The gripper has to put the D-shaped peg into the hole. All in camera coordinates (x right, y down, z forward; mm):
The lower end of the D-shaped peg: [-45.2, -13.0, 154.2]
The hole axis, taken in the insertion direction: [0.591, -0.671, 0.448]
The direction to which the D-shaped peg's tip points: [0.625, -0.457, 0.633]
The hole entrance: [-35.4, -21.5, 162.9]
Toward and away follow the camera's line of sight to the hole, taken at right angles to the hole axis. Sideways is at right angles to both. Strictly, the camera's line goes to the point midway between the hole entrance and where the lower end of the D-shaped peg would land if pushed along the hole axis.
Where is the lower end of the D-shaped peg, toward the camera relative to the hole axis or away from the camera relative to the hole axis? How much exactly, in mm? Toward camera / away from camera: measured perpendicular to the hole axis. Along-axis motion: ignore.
Toward, 1 mm
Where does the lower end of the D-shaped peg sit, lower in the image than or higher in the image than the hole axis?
Higher
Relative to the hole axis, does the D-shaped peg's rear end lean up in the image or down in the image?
Up
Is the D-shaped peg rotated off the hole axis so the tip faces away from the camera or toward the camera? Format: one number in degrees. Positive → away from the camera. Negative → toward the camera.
10
